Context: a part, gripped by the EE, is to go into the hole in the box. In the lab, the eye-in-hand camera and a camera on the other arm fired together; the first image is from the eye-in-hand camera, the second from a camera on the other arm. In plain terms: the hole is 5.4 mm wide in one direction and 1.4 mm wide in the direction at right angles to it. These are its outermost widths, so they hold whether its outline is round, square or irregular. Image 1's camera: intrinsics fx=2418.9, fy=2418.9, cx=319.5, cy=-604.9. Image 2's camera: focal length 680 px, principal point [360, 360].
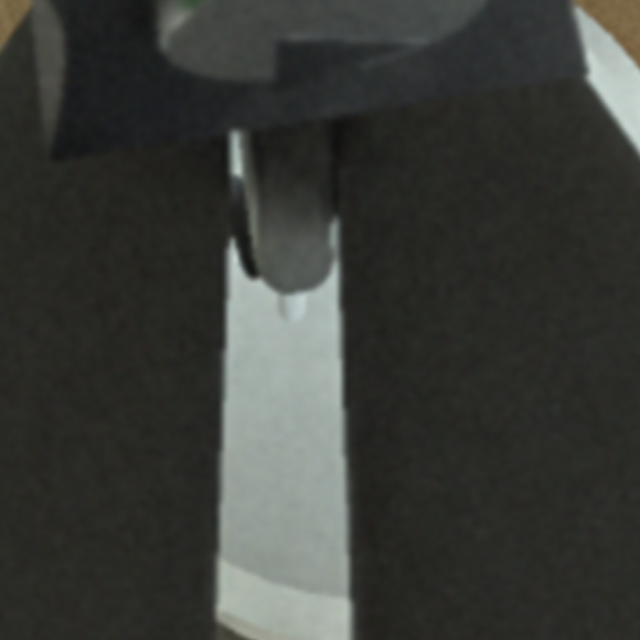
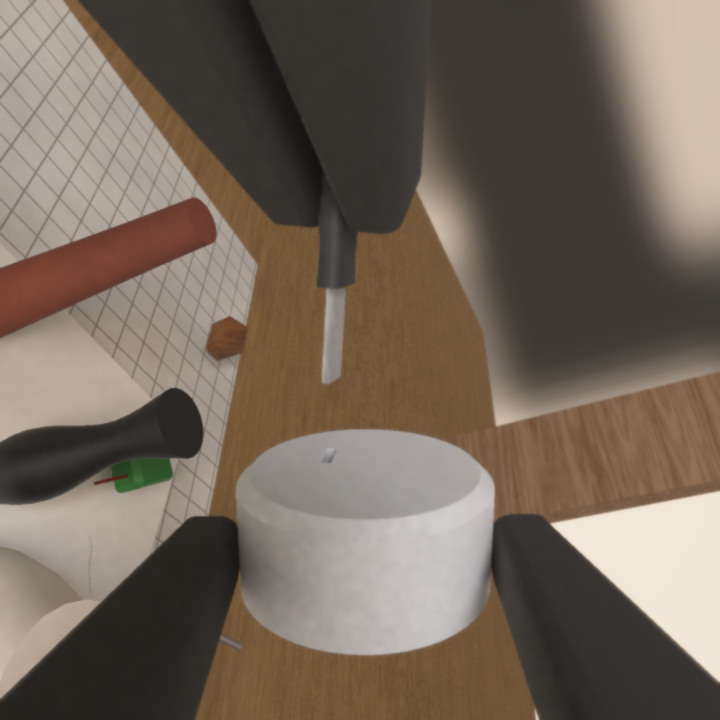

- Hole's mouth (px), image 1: [242, 224]
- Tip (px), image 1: [285, 263]
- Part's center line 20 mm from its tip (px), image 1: [283, 131]
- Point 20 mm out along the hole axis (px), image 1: [206, 117]
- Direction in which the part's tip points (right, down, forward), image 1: [-0.01, 0.55, 0.84]
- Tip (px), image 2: [331, 379]
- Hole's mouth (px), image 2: [328, 455]
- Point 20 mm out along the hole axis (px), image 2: [326, 314]
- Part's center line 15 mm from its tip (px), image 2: [337, 261]
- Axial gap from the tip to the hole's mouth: 12.5 mm
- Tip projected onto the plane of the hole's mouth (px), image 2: [332, 470]
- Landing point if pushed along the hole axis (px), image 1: [301, 318]
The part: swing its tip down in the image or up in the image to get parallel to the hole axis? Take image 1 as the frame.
Up
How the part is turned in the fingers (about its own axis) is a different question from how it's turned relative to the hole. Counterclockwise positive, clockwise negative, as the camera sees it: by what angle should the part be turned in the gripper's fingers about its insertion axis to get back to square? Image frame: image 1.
-9°
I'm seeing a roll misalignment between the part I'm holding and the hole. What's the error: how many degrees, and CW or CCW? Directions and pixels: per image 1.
10° CW
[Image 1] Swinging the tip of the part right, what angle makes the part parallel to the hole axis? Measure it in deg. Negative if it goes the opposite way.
3
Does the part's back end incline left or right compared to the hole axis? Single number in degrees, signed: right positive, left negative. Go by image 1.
3
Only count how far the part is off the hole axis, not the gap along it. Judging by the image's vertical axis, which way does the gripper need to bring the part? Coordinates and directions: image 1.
Up
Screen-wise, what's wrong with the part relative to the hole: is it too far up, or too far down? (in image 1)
It's too far down on the screen.
